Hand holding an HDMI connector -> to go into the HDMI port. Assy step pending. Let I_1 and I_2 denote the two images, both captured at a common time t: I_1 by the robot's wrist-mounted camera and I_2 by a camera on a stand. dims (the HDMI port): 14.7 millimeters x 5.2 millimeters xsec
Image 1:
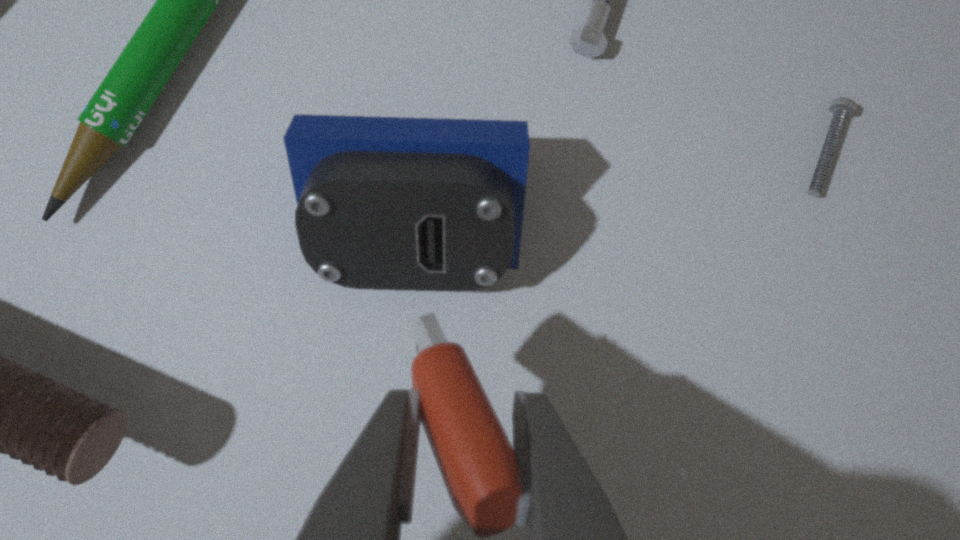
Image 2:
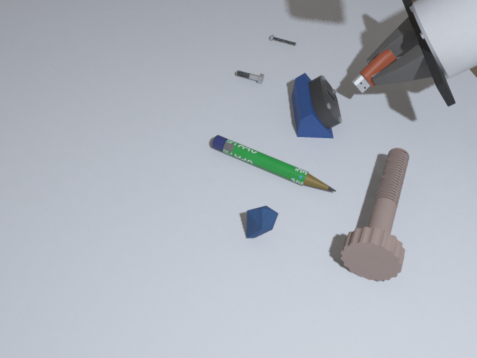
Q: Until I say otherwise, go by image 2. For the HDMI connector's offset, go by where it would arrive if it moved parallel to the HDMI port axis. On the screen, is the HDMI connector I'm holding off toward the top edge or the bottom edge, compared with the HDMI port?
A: bottom

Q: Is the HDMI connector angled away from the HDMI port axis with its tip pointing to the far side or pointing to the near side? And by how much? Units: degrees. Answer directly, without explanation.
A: 15 degrees to the near side

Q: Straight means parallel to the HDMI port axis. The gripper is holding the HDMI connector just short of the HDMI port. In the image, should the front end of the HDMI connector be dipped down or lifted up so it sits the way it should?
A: up

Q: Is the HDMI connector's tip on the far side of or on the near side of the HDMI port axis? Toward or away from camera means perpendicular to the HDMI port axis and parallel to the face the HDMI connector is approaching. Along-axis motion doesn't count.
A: far side

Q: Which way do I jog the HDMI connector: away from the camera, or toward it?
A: toward

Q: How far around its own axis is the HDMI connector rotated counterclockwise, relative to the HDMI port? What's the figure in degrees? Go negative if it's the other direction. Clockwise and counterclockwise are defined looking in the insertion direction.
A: 0

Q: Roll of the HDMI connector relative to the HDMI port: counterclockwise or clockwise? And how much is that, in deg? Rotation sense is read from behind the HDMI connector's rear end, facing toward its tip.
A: 0 degrees

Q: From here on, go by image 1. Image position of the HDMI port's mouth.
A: [430, 244]

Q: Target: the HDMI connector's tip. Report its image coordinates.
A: [423, 341]

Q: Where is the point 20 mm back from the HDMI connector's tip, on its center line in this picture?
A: [458, 422]

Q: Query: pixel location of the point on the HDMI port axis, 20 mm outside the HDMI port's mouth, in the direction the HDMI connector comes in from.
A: [423, 313]

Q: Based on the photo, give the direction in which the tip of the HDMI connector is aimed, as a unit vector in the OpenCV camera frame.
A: [-0.36, -0.60, 0.72]

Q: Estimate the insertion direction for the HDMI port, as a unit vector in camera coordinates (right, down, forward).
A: [0.01, -0.67, 0.74]

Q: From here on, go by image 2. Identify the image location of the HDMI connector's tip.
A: [357, 88]

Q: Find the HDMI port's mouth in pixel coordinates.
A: [330, 95]

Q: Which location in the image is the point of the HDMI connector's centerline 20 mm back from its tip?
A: [376, 70]

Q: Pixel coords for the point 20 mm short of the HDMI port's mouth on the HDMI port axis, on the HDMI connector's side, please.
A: [352, 83]

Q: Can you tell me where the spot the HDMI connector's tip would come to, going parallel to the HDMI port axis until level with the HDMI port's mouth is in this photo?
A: [334, 100]

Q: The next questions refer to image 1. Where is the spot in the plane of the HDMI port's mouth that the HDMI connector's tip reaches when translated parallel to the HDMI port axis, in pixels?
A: [430, 267]

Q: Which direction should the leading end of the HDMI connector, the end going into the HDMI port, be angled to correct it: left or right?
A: right

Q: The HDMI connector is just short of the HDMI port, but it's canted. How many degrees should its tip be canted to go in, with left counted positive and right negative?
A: -21°
